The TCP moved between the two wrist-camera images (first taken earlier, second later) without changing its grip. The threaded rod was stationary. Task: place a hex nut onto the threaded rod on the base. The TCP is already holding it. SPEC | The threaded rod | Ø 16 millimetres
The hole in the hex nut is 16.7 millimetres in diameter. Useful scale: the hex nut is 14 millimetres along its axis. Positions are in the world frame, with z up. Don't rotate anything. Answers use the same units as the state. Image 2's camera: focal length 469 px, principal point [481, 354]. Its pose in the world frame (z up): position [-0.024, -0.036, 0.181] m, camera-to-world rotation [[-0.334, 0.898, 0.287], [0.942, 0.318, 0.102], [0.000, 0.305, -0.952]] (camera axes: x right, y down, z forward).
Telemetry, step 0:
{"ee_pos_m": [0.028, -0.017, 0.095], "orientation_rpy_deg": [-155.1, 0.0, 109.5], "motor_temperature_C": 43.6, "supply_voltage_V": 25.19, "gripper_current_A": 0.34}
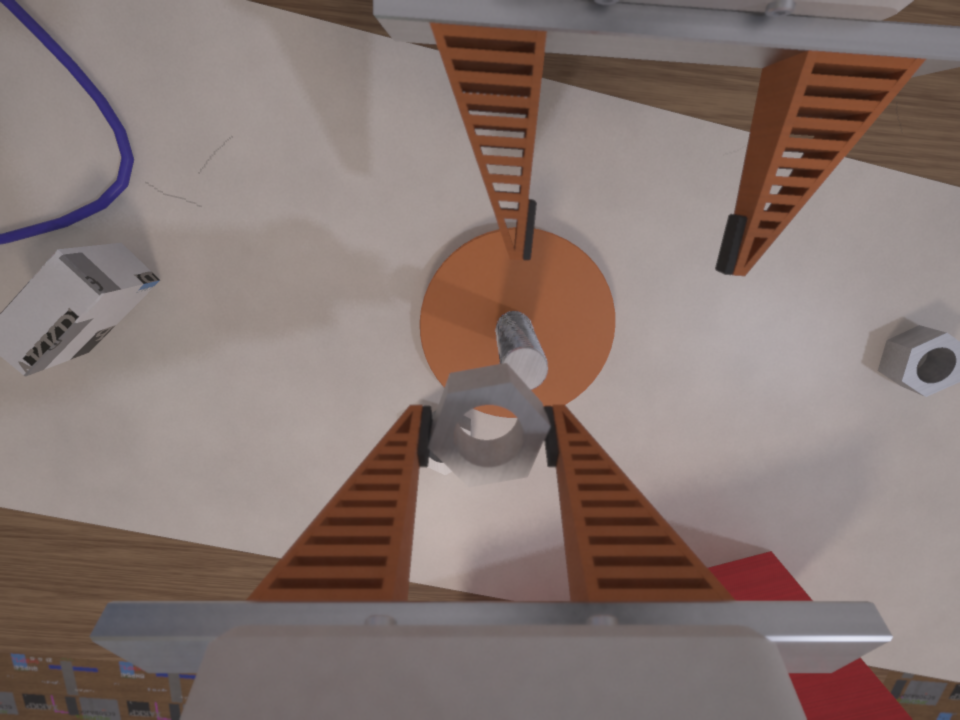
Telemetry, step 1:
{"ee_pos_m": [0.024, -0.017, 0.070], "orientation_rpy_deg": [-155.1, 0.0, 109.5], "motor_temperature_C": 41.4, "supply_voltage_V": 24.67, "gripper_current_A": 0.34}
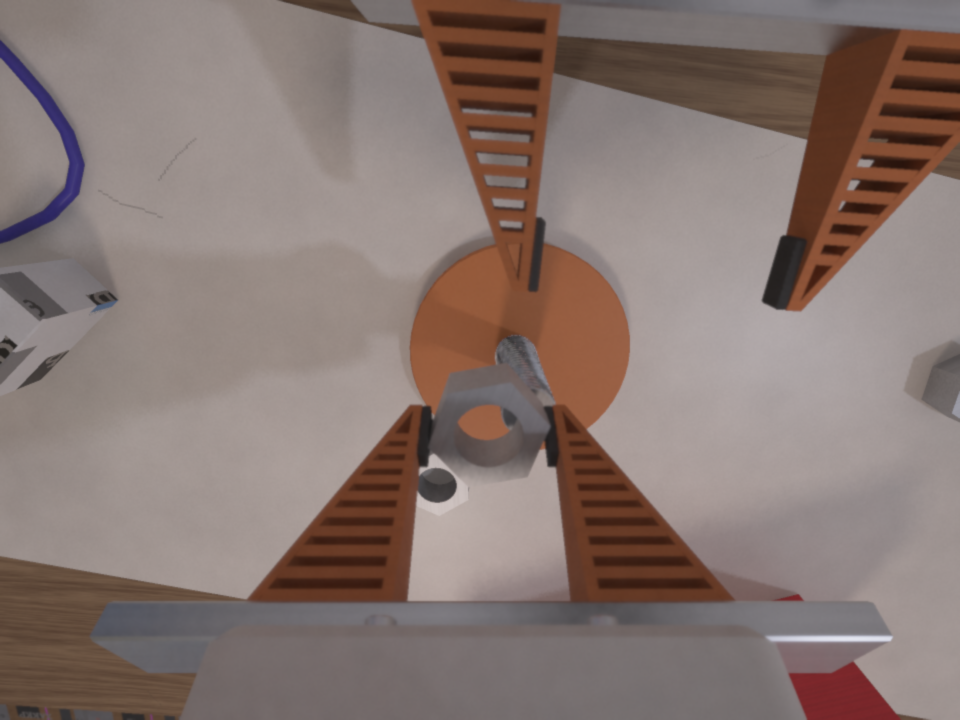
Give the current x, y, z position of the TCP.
[0.024, -0.017, 0.070]
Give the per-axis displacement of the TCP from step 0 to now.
[-0.004, 0.000, -0.025]
